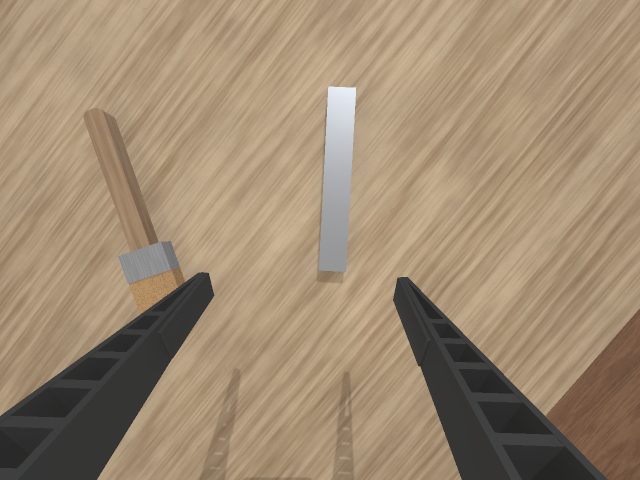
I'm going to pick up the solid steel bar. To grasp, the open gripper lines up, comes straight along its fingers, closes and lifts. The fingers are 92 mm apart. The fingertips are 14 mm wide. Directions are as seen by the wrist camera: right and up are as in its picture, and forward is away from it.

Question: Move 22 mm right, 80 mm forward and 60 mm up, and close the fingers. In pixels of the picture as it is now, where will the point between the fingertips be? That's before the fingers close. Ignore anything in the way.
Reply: [335, 197]

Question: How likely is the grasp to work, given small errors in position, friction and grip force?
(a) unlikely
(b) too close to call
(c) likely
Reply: b

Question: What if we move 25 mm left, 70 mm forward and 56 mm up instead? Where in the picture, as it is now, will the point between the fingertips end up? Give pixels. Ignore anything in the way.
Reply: [277, 200]

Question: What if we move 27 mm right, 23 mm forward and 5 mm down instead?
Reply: [350, 286]

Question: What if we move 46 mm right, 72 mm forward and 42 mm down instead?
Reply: [366, 319]

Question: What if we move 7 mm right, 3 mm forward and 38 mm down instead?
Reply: [316, 359]
